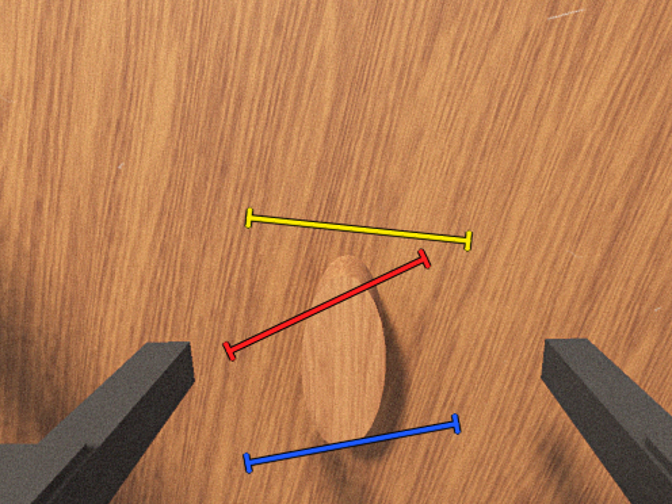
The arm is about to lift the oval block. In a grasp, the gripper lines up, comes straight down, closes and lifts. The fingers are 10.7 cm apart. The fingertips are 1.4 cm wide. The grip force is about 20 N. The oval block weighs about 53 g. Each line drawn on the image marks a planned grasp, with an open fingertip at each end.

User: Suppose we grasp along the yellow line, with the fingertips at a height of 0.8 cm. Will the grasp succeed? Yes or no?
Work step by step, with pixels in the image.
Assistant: Open fingertips: (249, 217) and (468, 240)
Way in: clear.
Between the pads: nothing. They close 0.9 cm to the side of it.
Answer: No
